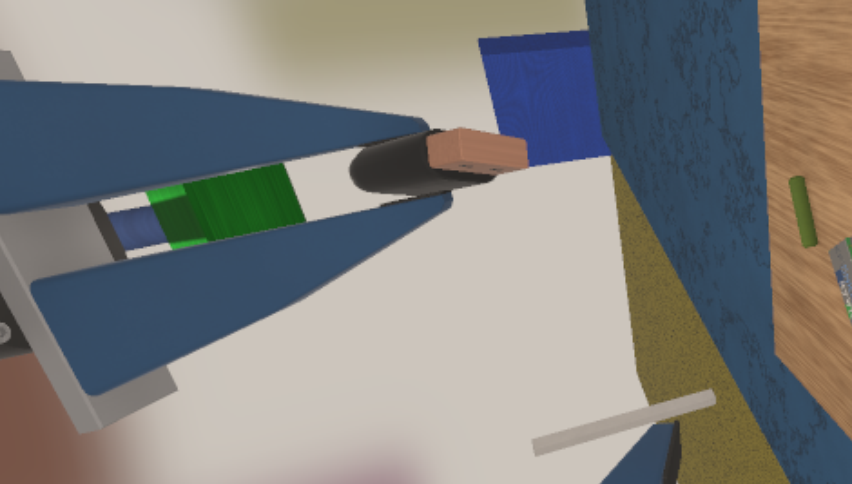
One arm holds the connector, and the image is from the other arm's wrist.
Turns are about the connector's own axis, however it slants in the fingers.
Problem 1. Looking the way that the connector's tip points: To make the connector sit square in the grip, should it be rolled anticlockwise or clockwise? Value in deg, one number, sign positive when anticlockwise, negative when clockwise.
-15
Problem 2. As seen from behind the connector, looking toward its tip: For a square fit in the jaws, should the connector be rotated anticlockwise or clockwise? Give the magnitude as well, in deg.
clockwise, 15°
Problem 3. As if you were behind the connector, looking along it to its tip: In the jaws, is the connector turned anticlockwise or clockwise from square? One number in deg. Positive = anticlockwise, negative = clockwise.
15
